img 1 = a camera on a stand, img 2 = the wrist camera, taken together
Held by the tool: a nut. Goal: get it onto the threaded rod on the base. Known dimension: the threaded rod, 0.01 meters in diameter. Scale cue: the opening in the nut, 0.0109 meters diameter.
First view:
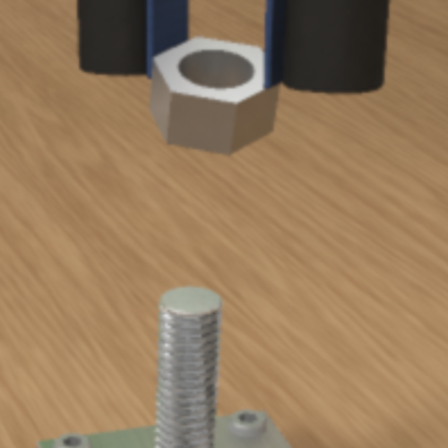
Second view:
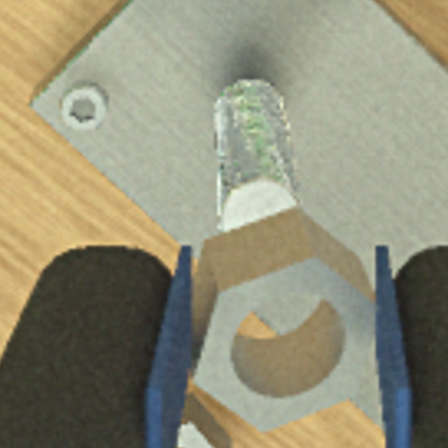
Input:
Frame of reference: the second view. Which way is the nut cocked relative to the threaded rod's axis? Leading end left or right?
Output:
left
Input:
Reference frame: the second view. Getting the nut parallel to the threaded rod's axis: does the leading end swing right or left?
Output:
right
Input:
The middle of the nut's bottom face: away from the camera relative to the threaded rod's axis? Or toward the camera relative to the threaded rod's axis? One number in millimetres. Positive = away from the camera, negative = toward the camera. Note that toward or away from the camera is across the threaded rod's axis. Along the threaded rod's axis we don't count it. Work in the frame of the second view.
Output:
-4.4
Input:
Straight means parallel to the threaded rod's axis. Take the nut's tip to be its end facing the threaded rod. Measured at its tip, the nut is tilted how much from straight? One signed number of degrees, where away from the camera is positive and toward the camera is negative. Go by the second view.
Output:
-11°
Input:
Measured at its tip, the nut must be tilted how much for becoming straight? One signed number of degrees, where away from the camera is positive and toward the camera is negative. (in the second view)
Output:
+11°
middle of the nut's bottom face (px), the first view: [210, 122]
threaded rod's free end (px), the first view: [190, 299]
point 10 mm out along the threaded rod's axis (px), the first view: [193, 238]
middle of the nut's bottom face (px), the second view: [270, 289]
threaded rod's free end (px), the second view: [261, 219]
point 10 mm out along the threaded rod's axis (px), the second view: [264, 258]
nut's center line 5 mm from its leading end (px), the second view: [280, 321]
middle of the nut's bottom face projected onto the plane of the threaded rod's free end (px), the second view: [259, 182]
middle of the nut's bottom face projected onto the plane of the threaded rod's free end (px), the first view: [203, 288]
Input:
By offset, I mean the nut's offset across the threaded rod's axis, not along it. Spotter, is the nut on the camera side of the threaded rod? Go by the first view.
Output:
No
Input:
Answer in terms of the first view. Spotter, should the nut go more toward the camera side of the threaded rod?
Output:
Yes
